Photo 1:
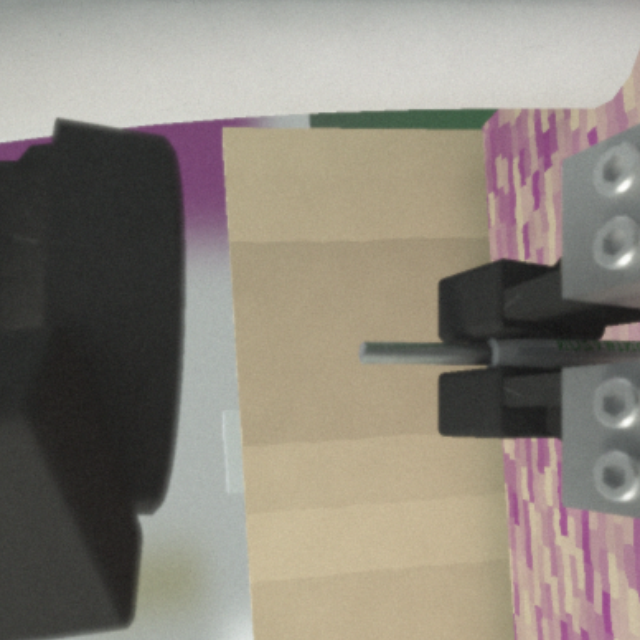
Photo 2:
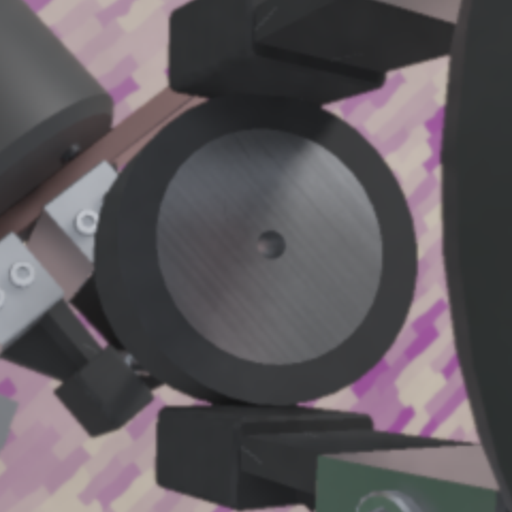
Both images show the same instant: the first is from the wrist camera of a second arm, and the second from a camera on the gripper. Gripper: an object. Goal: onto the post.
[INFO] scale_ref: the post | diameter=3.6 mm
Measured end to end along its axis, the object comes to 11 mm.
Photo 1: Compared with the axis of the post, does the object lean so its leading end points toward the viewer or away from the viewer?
away

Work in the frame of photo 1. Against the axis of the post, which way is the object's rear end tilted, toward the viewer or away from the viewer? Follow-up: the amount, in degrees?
11 deg toward

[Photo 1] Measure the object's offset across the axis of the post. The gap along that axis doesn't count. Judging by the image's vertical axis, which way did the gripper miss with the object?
Up

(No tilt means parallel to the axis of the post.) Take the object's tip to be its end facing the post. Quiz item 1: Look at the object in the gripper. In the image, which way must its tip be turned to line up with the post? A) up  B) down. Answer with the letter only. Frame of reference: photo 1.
A

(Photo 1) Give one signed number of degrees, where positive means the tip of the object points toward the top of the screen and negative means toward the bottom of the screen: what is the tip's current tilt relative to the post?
-3

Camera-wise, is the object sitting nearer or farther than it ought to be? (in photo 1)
nearer

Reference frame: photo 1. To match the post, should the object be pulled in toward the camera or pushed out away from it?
Pushed out
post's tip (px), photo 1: (361, 352)
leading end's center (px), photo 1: (159, 333)
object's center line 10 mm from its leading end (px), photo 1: (64, 327)
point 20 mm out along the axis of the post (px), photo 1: (232, 351)
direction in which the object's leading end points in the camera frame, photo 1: [0.95, 0.02, 0.32]
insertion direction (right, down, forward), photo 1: [0.99, -0.01, 0.14]
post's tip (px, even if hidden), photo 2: (192, 370)
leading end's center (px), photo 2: (231, 262)
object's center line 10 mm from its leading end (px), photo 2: (268, 245)
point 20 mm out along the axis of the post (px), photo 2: (264, 378)
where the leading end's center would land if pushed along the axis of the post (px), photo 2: (131, 274)
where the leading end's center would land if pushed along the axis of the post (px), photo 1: (406, 337)
